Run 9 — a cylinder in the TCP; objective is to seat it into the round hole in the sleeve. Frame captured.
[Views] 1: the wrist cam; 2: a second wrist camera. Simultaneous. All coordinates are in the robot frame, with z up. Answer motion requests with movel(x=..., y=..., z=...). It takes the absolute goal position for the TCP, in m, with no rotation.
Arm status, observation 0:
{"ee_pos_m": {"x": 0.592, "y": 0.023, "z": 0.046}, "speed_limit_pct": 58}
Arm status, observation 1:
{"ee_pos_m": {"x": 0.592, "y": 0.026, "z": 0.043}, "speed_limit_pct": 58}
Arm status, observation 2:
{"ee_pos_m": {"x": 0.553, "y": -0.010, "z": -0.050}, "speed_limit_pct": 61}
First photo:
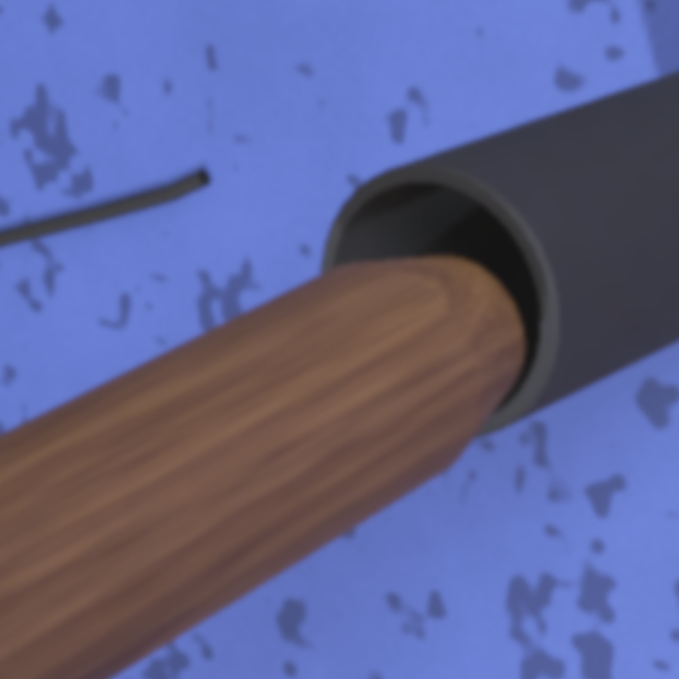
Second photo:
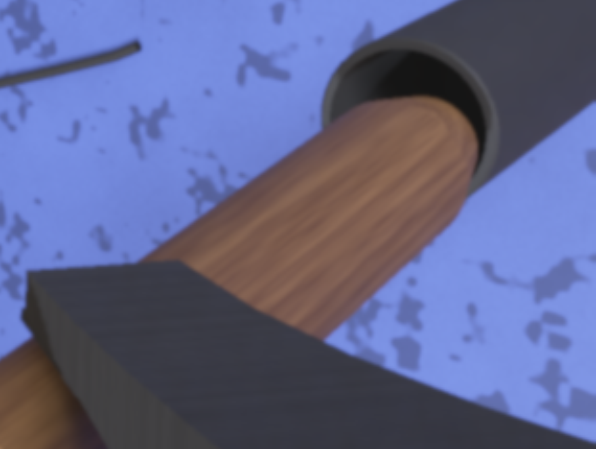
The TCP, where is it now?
{"x": 0.553, "y": -0.010, "z": -0.050}
